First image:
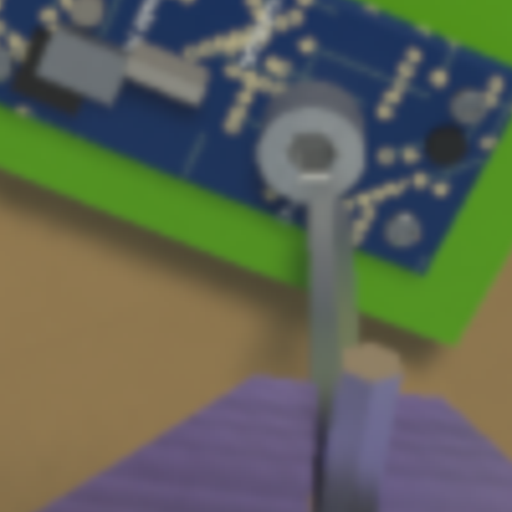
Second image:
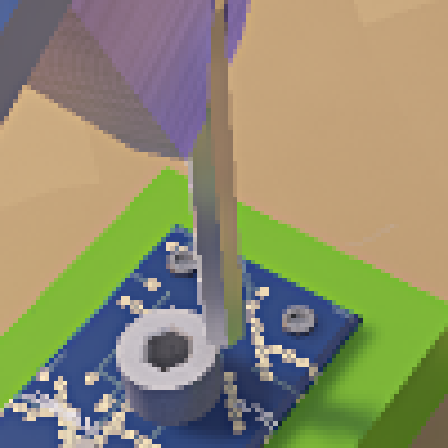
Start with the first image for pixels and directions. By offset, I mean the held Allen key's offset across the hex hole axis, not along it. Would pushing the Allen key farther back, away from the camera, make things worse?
Yes

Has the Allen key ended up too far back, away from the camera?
Yes

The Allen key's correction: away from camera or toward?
Toward the camera.

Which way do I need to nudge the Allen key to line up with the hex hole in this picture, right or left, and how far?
Left, 2 mm

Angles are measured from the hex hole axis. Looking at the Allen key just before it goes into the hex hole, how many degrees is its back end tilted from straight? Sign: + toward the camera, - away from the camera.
-2°

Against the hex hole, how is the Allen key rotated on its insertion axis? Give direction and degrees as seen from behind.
Anticlockwise 18°
